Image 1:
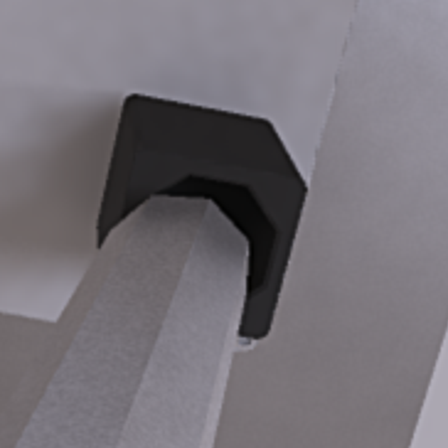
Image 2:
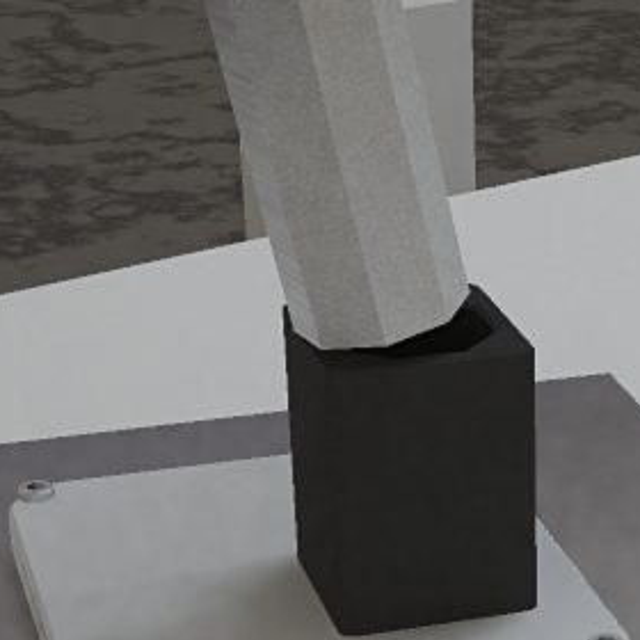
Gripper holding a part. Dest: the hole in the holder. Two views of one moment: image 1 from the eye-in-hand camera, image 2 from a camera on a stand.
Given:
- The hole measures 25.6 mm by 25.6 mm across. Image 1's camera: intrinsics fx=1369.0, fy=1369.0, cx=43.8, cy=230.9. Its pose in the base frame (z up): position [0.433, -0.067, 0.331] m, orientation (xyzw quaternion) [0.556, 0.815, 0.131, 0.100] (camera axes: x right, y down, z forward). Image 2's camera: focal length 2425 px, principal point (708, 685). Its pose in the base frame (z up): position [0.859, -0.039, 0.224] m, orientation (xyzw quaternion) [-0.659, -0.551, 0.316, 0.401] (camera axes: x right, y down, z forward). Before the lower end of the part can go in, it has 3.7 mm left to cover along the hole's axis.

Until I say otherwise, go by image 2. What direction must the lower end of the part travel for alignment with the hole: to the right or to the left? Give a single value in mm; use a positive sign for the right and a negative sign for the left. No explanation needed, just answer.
3.5
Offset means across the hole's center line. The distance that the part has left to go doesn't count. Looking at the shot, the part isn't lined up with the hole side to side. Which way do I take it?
Right
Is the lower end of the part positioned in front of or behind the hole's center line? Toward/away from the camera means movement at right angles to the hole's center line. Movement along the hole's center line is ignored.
in front
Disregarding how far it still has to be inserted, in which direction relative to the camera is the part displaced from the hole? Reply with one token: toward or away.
toward
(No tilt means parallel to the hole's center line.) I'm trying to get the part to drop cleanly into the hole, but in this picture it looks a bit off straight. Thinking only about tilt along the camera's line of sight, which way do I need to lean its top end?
Away from the camera
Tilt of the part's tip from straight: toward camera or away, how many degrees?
Away, 2°
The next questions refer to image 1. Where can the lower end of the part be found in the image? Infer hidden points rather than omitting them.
(177, 263)
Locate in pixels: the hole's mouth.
(202, 247)
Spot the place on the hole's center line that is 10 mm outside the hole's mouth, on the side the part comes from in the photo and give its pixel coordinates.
(208, 265)
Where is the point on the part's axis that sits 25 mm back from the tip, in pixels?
(160, 308)
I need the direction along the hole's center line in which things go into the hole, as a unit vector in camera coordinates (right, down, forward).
[0.02, -0.32, 0.95]
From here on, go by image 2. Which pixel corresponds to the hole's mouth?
(406, 325)
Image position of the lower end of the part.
(382, 311)
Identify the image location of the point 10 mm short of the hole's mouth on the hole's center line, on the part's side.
(403, 262)
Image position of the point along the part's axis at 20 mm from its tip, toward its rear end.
(350, 187)
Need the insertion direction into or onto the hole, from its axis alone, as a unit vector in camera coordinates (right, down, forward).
[-0.03, 0.88, 0.48]
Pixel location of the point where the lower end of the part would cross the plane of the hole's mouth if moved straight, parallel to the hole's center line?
(383, 334)
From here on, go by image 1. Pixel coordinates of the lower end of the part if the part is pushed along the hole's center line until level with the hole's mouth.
(176, 257)
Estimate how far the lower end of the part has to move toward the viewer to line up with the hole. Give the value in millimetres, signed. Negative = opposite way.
0.7
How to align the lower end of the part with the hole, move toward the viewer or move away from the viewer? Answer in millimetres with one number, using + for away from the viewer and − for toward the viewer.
-0.7
